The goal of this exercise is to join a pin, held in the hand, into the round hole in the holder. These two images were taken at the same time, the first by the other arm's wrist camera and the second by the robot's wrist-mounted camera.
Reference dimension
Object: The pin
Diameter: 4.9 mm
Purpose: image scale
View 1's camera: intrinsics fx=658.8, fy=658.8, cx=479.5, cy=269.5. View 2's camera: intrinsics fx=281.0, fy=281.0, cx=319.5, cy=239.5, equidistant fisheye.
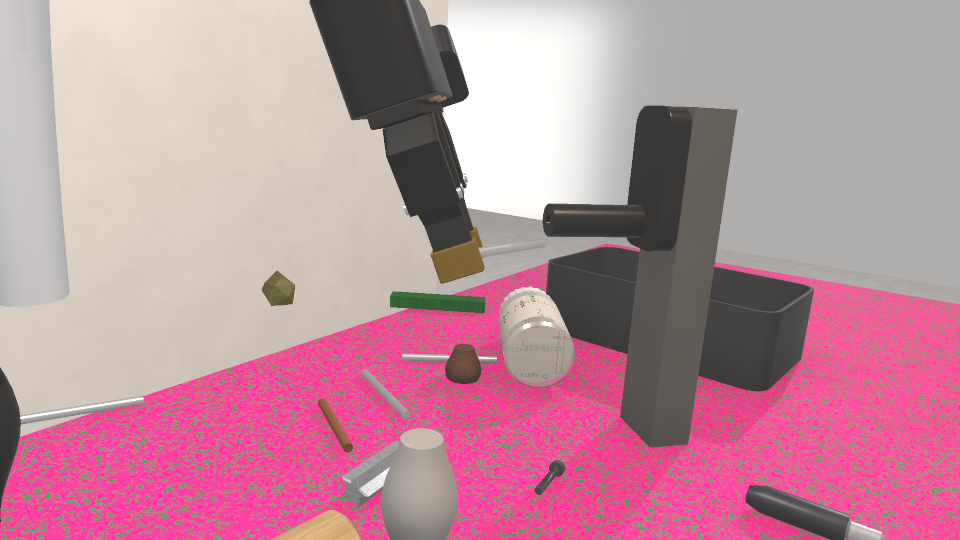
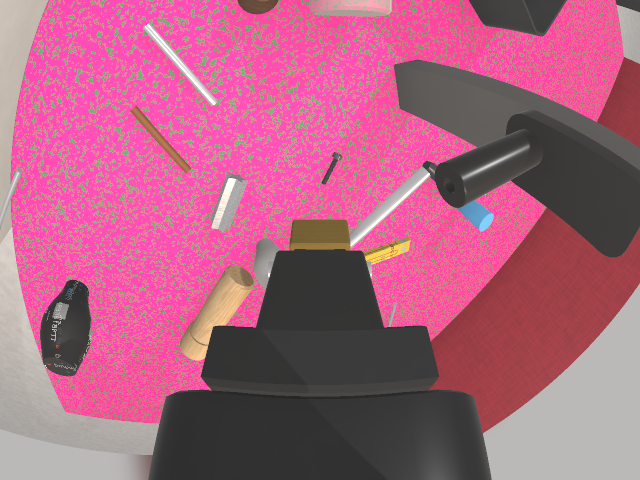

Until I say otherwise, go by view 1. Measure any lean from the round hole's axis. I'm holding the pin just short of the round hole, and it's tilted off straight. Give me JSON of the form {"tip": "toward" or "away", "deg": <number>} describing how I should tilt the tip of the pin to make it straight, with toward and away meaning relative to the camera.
{"tip": "toward", "deg": 25}
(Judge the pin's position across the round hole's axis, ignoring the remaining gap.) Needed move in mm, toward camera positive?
3 mm
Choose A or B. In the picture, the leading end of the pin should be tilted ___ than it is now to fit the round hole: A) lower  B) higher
A
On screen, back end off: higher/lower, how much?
Lower, 6°
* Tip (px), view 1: (543, 242)
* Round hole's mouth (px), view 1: (548, 220)
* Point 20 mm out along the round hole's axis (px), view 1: (511, 219)
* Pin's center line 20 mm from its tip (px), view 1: (515, 247)
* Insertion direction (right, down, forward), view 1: [0.97, 0.00, 0.25]
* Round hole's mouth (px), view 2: (449, 186)
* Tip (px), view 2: (425, 171)
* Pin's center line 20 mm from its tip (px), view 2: (387, 206)
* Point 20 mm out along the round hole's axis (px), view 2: (403, 207)
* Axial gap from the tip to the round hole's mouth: 1 mm
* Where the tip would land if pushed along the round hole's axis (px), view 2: (428, 170)
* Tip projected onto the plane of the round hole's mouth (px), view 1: (546, 242)
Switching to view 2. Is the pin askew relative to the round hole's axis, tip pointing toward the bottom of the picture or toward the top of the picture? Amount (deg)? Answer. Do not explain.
18 deg up
